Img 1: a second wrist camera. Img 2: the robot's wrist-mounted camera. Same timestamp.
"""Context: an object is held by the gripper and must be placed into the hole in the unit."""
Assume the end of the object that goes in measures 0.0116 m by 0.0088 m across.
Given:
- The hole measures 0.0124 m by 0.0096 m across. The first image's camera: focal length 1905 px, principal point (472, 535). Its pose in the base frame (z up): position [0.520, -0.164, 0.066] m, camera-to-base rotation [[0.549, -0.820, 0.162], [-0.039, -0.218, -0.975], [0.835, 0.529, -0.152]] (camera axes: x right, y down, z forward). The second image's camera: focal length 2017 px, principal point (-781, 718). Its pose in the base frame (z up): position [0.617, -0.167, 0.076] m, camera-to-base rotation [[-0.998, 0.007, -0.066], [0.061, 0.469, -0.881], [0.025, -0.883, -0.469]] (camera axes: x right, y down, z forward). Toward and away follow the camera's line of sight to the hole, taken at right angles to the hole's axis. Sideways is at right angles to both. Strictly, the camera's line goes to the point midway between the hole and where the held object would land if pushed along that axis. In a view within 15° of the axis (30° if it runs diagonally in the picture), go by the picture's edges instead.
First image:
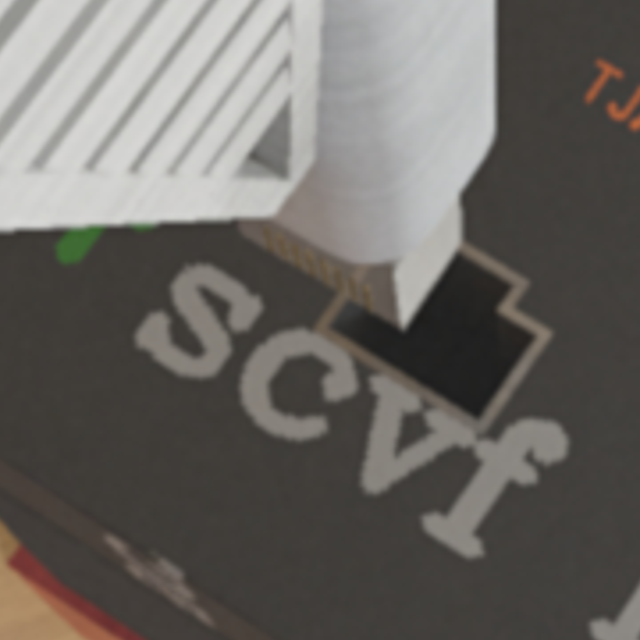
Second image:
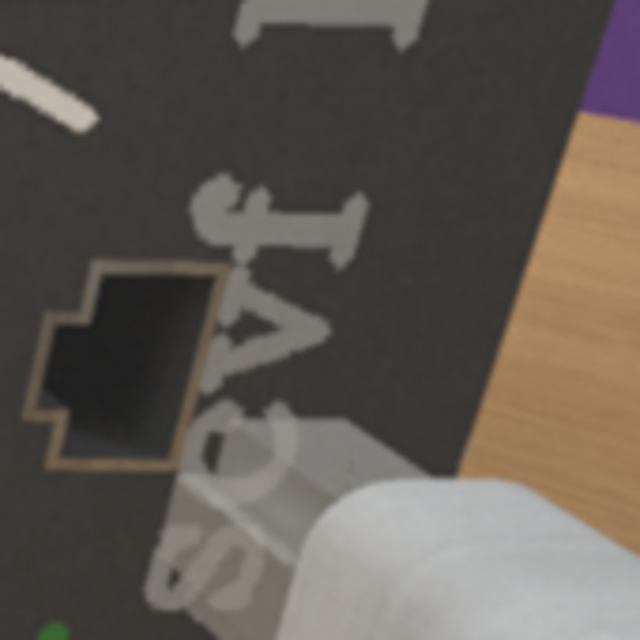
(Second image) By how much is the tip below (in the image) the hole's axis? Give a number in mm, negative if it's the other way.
2.1
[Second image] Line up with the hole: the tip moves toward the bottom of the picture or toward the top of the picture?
up
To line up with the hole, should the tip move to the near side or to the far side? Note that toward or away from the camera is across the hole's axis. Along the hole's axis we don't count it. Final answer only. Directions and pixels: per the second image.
near side
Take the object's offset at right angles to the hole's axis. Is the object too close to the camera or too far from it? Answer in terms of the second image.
Too far
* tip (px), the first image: (351, 239)
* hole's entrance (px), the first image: (432, 331)
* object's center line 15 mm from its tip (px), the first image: (330, 124)
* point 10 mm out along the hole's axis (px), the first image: (427, 274)
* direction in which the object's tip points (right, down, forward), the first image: [0.01, 0.26, 0.97]
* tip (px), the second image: (259, 512)
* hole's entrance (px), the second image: (135, 368)
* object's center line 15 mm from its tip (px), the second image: (395, 622)
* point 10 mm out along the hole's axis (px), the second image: (205, 421)
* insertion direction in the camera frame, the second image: [-0.02, -0.47, 0.88]
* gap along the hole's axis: 14.6 mm
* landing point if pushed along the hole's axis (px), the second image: (153, 427)
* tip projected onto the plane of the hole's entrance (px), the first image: (367, 326)
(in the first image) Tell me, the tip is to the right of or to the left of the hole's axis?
left
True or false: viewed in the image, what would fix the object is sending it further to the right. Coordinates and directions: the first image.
True
